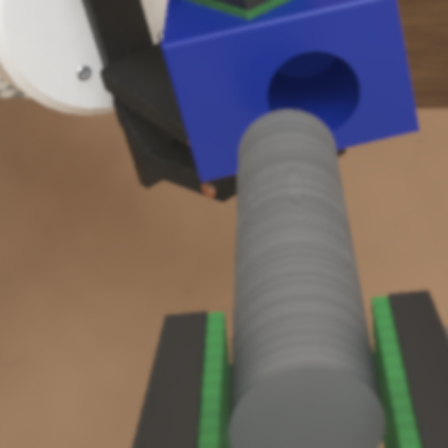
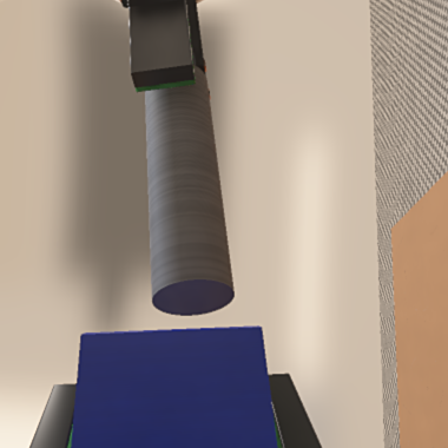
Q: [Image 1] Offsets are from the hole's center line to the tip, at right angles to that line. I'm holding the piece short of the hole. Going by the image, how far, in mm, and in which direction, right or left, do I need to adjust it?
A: 8.1 mm, right
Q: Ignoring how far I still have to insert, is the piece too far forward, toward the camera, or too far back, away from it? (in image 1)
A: It's too far back.
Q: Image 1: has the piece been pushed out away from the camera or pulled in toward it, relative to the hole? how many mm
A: pushed out away from the camera, 3.7 mm
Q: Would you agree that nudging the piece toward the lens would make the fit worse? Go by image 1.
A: No
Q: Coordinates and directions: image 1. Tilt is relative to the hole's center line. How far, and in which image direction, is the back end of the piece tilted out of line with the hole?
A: 2° to the left
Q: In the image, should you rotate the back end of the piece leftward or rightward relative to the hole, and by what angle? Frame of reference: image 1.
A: Rightward, 2°
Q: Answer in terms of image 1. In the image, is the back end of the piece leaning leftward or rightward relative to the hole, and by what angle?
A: Leftward, 2°
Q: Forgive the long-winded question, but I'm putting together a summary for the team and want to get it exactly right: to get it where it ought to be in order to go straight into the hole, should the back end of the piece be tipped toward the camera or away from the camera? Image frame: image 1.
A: Away
